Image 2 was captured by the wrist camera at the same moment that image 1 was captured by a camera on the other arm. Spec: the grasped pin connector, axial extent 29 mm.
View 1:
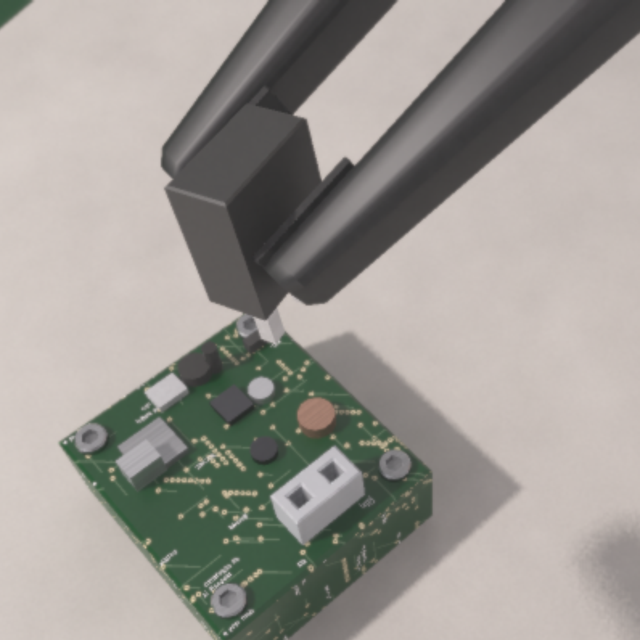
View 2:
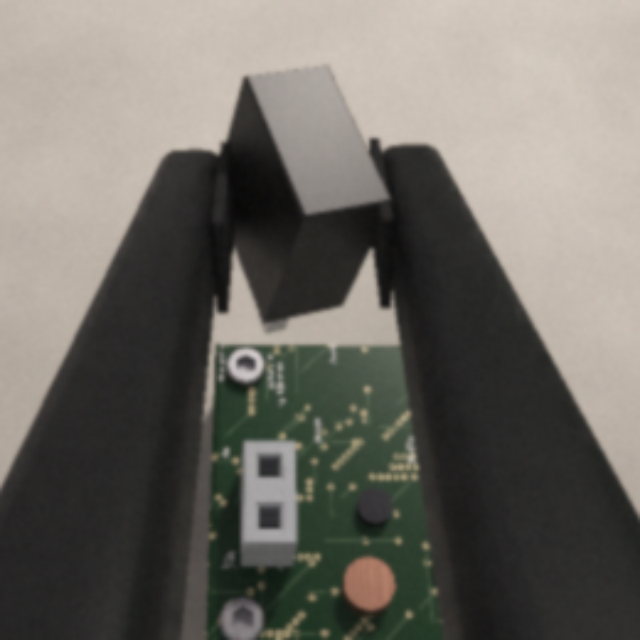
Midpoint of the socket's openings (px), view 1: (316, 483)
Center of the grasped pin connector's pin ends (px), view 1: (288, 315)
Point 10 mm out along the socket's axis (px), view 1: (310, 459)
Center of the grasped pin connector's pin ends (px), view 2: (260, 292)
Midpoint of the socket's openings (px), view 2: (269, 490)
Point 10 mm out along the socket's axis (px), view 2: (272, 464)
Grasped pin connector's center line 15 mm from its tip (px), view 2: (287, 218)
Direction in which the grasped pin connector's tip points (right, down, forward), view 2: [-0.22, 0.61, 0.76]
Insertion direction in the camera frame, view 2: [-0.07, 0.62, 0.78]
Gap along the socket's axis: 58 mm
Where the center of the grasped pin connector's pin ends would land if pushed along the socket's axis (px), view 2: (246, 488)
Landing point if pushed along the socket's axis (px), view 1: (326, 496)
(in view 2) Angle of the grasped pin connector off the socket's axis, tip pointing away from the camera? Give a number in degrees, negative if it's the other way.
-0.6
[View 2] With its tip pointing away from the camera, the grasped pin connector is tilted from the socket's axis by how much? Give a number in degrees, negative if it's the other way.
-0.6
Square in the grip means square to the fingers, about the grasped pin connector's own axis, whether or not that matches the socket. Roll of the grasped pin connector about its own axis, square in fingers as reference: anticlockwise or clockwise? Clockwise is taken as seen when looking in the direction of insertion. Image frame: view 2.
Anticlockwise
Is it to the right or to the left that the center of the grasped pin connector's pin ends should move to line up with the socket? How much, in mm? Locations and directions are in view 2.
4 mm right
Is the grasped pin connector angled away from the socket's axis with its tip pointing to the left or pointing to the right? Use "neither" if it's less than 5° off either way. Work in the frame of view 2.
Left
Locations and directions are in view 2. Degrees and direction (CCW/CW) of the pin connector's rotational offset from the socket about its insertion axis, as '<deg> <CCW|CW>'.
19.2 CCW
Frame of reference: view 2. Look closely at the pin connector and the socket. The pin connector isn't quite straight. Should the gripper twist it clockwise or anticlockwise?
clockwise
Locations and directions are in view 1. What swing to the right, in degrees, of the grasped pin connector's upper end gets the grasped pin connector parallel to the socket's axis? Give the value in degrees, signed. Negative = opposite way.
4.1
